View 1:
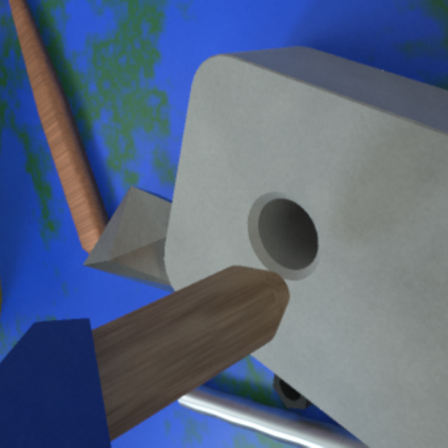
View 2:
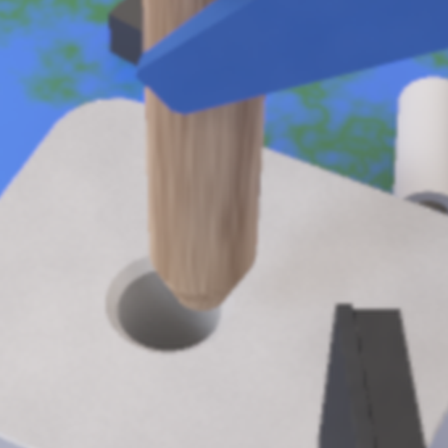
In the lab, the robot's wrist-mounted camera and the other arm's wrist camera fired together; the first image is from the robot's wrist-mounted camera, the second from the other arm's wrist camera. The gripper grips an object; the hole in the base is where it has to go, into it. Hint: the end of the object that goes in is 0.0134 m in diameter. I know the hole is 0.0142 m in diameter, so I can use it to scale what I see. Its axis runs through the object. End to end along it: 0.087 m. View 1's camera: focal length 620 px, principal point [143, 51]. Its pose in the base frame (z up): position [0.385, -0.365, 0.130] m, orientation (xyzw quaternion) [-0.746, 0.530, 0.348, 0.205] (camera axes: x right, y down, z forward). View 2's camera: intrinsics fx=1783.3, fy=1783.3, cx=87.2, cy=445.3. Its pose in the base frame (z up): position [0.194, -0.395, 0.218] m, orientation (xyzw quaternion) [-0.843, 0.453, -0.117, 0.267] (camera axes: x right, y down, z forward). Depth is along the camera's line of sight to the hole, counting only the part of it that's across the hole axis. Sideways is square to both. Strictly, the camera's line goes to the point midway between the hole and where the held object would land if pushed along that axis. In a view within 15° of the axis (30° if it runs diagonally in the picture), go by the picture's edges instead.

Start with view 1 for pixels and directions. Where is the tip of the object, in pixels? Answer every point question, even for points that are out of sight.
[273, 289]
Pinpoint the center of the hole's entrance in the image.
[282, 235]
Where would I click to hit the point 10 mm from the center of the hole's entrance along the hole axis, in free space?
[251, 249]
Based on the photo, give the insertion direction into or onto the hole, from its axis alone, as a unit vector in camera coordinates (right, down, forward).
[0.74, -0.06, 0.67]
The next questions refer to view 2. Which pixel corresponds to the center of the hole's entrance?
[169, 302]
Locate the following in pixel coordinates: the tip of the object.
[202, 290]
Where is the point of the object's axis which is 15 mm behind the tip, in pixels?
[203, 211]
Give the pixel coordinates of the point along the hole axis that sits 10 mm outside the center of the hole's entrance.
[169, 254]
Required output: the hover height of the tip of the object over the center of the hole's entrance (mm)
10.9
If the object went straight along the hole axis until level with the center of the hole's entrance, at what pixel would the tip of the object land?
[201, 342]
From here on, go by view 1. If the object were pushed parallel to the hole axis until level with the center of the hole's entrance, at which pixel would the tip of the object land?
[307, 271]
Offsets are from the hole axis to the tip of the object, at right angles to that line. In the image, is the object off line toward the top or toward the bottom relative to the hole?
Toward the bottom
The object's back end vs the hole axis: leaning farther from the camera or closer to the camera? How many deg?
0°
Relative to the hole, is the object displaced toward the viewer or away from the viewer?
Toward the viewer
